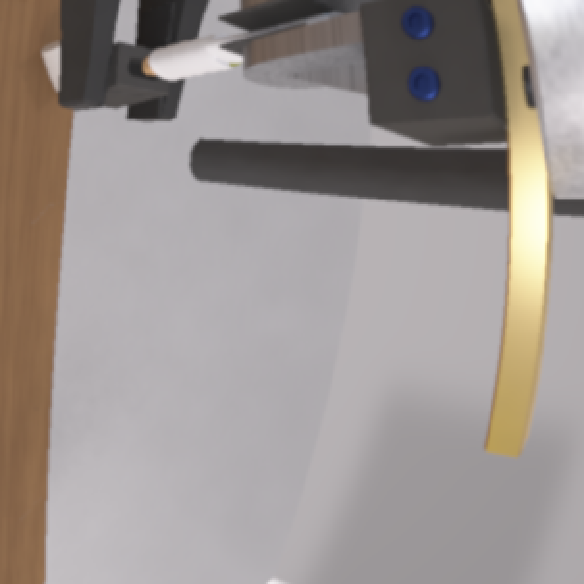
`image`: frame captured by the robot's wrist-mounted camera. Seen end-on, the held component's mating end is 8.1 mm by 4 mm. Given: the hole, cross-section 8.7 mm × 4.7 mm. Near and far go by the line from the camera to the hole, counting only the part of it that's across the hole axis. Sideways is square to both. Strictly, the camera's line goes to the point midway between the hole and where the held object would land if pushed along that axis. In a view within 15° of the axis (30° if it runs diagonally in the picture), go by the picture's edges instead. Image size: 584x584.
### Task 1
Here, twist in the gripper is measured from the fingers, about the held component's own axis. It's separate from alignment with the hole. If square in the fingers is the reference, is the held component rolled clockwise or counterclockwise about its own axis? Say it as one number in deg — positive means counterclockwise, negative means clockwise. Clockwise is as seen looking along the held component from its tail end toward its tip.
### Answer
4.5

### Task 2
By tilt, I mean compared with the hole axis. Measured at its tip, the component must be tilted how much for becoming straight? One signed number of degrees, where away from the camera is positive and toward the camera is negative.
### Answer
+8.0°

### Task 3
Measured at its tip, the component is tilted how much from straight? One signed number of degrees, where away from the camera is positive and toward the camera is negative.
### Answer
-8.0°

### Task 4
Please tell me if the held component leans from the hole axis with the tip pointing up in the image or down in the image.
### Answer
Up

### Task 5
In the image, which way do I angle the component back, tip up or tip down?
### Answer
Tip down

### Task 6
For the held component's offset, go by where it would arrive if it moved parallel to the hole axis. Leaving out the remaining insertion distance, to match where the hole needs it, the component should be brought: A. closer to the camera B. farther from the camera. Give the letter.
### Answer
B

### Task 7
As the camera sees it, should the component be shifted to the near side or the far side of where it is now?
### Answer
the far side

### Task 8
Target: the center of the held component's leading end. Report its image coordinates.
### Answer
(153, 67)

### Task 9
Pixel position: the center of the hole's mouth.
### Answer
(144, 68)

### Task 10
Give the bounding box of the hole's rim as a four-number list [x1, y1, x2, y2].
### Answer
[129, 56, 159, 79]

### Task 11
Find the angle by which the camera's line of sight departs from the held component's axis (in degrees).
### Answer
43.0

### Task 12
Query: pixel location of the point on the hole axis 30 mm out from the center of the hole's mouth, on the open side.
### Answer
(224, 40)

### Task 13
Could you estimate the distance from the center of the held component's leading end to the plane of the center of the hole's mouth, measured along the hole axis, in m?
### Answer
0.0072

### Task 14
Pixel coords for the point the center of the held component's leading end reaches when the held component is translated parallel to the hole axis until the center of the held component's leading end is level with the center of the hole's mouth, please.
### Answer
(137, 73)

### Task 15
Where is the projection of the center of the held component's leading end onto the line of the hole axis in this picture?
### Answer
(161, 62)

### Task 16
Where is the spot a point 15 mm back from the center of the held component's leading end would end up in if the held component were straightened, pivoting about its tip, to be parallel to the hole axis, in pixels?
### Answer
(193, 54)
